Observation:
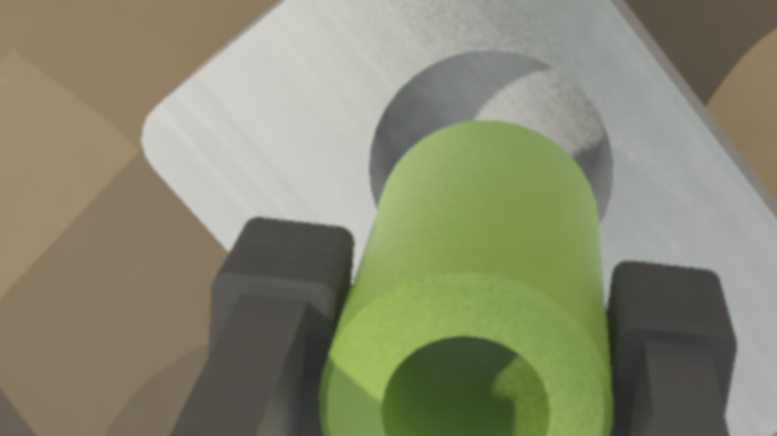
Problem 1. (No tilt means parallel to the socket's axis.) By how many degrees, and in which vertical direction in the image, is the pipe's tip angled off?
3° up

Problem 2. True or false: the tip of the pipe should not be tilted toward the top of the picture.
True

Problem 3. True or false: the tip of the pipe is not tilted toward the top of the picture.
False

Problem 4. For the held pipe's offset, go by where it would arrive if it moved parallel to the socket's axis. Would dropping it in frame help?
No

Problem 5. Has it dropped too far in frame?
Yes
